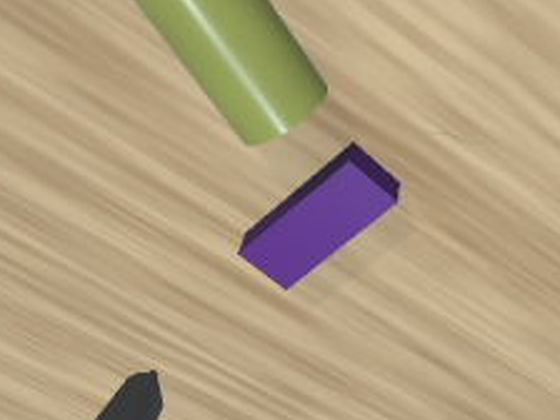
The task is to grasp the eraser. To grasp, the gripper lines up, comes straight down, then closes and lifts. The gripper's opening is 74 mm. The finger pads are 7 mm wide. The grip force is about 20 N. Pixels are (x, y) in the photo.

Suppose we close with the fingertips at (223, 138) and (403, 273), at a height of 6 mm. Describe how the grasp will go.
It's held firmly, and lifts cleanly.
